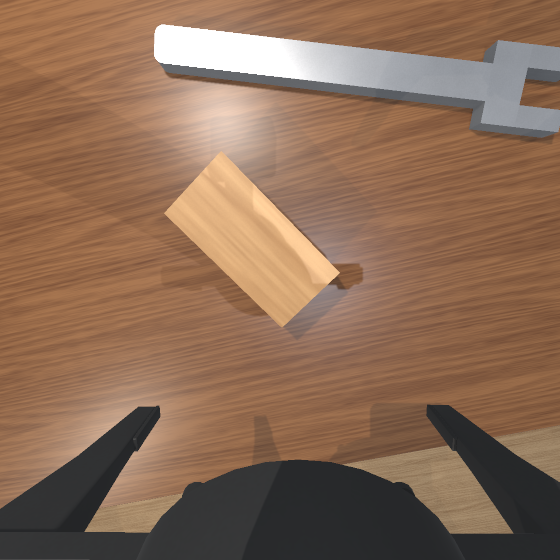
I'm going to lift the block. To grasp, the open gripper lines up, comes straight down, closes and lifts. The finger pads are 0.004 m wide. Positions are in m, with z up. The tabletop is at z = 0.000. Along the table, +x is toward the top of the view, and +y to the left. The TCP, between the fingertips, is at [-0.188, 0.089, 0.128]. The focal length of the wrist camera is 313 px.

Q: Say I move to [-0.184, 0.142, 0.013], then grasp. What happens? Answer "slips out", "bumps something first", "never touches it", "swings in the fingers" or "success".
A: bumps something first
